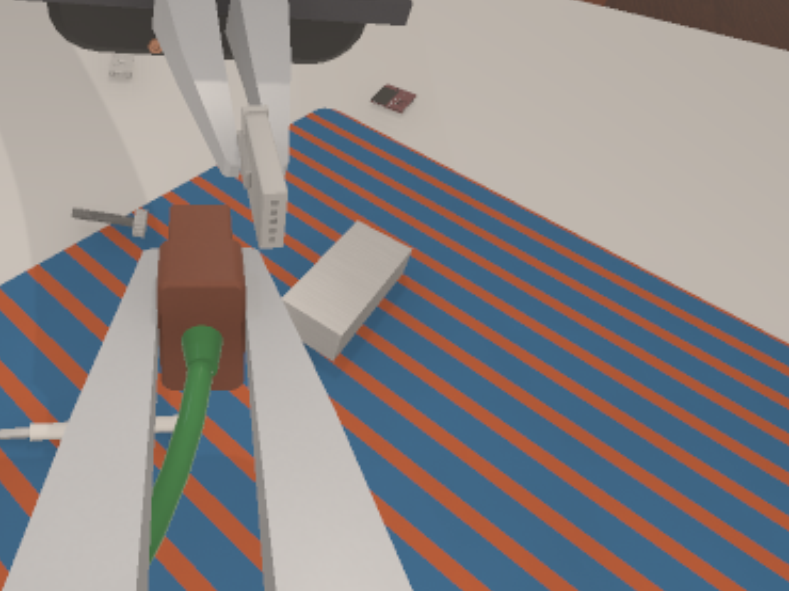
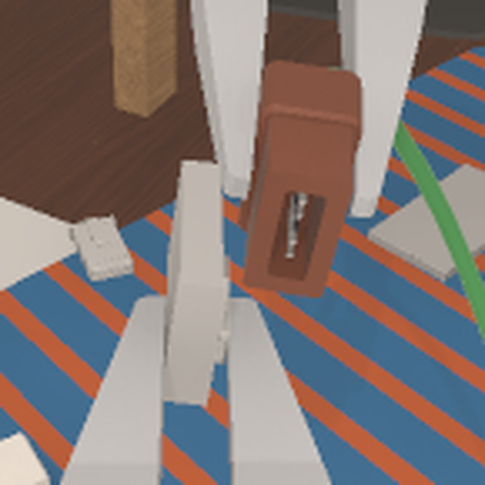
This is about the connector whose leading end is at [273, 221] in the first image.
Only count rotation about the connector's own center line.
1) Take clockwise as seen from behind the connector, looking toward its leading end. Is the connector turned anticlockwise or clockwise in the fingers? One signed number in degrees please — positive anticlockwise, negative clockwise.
-8

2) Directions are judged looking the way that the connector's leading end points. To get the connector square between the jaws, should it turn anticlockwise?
yes

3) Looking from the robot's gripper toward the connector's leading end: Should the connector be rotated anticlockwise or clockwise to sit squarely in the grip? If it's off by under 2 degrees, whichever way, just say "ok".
anticlockwise

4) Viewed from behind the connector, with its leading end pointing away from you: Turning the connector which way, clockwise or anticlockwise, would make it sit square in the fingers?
anticlockwise
